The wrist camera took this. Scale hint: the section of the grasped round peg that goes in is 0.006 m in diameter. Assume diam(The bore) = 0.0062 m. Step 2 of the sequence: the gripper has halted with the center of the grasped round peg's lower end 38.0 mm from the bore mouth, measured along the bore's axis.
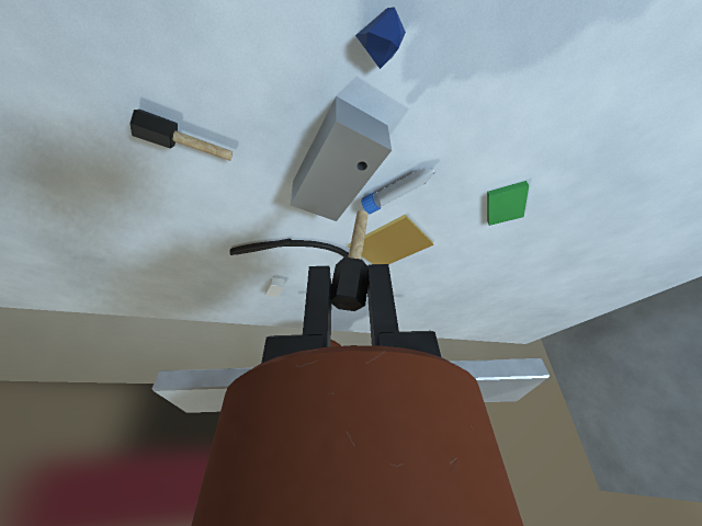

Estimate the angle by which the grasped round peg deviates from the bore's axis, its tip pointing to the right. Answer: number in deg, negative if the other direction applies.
10.5

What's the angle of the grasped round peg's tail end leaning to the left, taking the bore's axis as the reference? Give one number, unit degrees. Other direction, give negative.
10.5

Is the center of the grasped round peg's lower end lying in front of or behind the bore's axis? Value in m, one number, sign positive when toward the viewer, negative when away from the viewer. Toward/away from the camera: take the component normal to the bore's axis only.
0.0009

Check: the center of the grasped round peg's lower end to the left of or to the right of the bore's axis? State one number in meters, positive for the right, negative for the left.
-0.0016

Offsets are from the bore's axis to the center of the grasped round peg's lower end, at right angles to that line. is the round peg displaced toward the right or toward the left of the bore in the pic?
toward the left

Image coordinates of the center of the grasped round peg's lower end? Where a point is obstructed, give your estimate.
(362, 214)

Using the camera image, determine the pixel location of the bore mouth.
(362, 166)

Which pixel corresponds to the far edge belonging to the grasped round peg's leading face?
(362, 218)

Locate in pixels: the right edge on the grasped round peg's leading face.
(368, 214)

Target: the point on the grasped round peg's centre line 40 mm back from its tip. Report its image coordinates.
(350, 283)

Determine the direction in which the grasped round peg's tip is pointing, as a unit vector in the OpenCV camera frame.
[0.15, -0.84, 0.52]

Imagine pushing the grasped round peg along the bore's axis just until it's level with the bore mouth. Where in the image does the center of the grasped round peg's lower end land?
(359, 165)

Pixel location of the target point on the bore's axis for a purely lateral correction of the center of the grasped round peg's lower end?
(365, 215)
